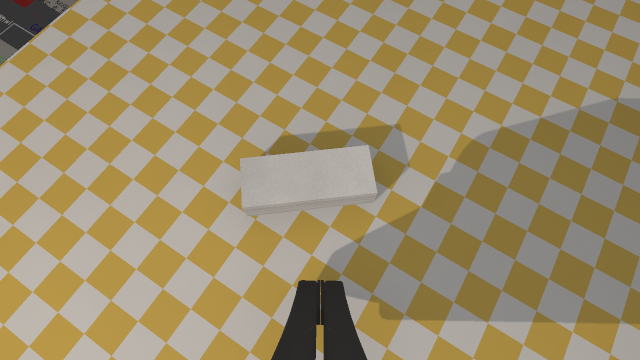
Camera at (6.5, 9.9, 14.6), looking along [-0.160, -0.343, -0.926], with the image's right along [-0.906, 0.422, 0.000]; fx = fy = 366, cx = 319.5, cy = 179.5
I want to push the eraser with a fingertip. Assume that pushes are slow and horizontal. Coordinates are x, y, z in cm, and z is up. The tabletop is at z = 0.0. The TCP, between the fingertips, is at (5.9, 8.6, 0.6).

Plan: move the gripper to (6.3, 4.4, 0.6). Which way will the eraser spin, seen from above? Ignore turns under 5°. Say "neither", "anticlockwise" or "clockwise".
clockwise

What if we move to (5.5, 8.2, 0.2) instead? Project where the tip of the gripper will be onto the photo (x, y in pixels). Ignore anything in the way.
(327, 274)

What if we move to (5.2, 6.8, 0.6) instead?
(318, 236)
